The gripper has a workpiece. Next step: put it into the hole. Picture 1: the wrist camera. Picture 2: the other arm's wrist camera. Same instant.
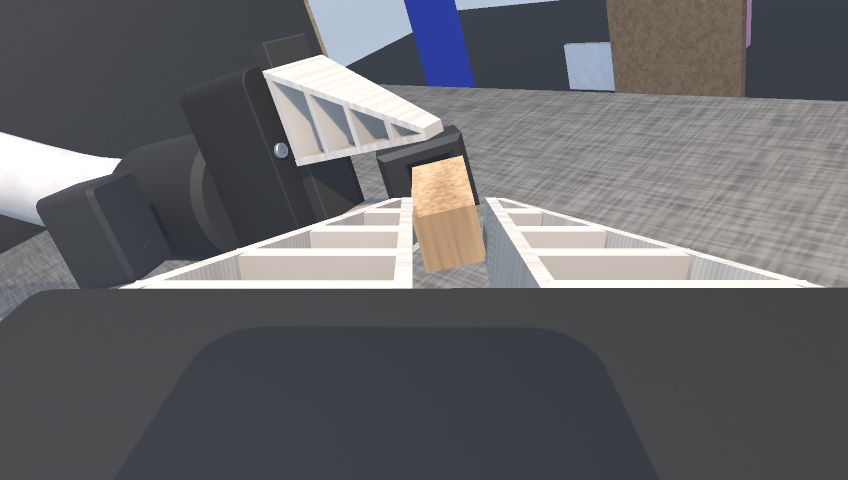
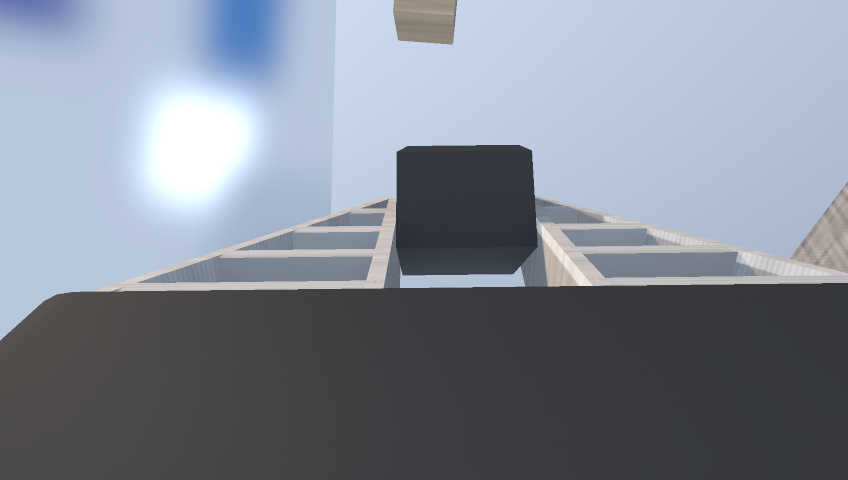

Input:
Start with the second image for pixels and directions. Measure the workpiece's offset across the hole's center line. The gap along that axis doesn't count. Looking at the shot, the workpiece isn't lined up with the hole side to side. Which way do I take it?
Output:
Right

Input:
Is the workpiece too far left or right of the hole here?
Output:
left

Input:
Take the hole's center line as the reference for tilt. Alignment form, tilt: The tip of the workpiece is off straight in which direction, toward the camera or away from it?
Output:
The tip is off straight by 6° away from the camera.

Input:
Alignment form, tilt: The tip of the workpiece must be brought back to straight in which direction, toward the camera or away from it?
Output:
The tip must be brought back 6° toward the camera.

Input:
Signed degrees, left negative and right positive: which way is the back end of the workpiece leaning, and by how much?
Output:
+7°

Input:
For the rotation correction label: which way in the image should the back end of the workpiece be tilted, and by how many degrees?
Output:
Left, 7°
